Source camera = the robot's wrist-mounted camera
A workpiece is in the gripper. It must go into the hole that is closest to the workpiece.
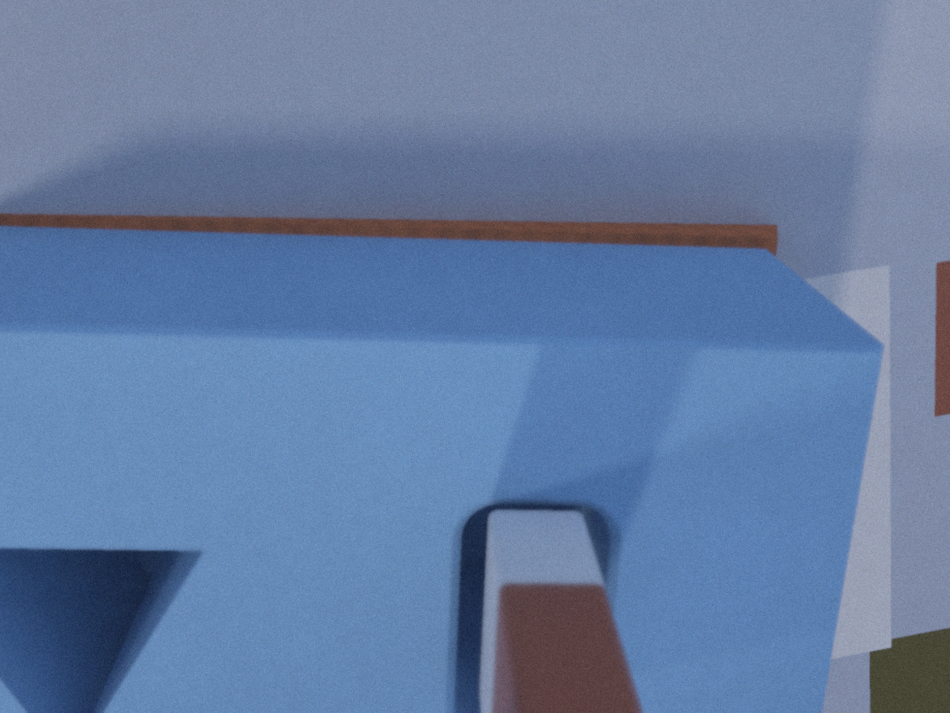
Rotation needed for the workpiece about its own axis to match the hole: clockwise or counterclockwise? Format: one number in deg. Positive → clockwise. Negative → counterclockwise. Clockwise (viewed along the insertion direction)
0

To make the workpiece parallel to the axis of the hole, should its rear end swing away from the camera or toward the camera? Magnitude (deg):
0 degrees

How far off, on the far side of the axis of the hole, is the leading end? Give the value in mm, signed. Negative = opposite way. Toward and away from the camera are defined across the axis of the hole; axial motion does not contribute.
-3.8

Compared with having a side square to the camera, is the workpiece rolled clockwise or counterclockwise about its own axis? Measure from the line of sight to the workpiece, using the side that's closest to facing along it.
Clockwise
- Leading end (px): (529, 606)
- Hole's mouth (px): (531, 629)
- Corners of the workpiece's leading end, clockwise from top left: (488, 508), (583, 510), (568, 698), (479, 698)
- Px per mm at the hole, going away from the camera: 7.6
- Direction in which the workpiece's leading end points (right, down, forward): [-0.05, -0.32, 0.95]
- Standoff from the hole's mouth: 1.4 mm
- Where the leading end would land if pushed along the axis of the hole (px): (528, 600)
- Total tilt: 0 degrees
